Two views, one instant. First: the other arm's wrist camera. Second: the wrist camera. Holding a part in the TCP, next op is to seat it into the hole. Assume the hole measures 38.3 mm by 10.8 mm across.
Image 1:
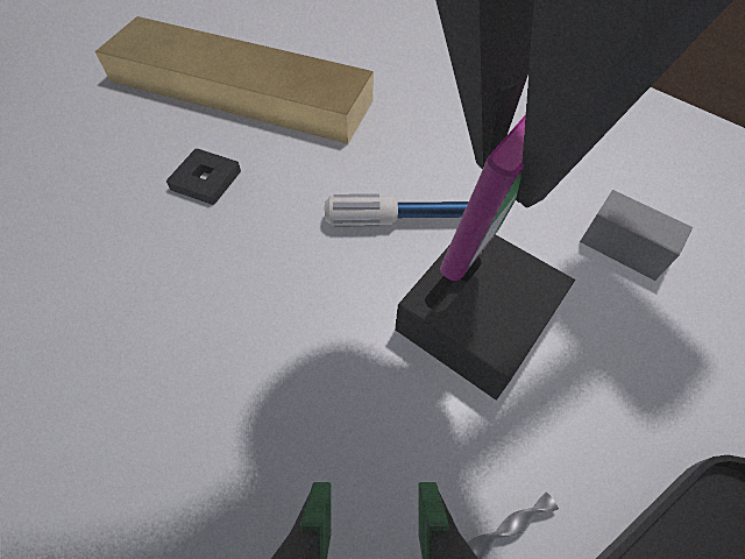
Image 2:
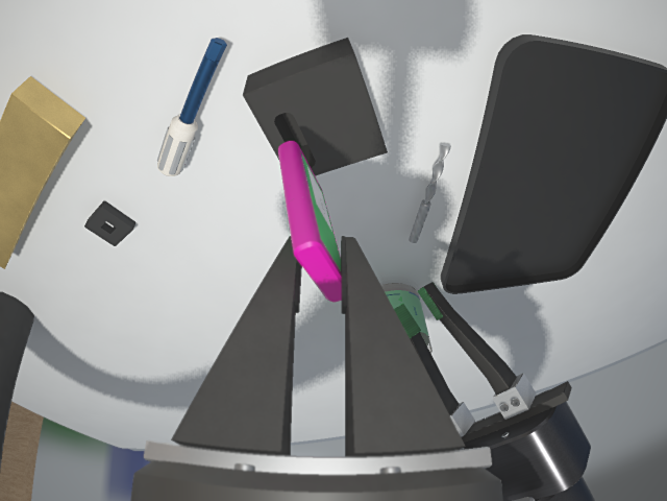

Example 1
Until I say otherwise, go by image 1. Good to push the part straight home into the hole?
No. Swing the part's rear end 6° to the left and 3° further from the camera, pivoting on its tip. Move the part 3 mm to the left and 1 mm further from the camera. Then guide it straight in.

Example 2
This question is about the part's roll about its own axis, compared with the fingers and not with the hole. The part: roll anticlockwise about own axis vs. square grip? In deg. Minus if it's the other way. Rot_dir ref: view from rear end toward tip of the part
23

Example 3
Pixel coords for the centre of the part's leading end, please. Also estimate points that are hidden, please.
[469, 248]

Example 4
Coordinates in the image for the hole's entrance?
[453, 280]

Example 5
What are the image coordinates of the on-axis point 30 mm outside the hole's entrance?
[465, 241]

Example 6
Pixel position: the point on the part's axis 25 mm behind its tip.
[488, 213]

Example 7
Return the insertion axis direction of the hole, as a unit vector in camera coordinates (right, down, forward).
[-0.02, 0.55, 0.84]

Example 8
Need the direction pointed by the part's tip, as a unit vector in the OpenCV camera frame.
[-0.09, 0.48, 0.87]

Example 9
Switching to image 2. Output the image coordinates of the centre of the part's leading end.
[301, 170]

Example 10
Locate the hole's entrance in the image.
[295, 142]

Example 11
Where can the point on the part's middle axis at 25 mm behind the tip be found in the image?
[308, 204]

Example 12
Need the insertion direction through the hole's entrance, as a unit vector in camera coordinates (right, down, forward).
[-0.09, -0.76, 0.65]

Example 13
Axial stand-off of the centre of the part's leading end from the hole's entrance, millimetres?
27 mm

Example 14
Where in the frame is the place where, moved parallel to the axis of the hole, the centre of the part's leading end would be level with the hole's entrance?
[300, 140]

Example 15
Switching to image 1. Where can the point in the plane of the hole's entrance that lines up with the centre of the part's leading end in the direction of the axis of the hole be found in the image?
[459, 283]

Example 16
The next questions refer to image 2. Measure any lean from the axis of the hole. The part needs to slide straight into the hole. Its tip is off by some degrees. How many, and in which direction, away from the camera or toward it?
2 degrees, away from the camera.

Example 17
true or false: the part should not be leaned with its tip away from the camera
true

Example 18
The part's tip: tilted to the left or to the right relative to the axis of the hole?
Left
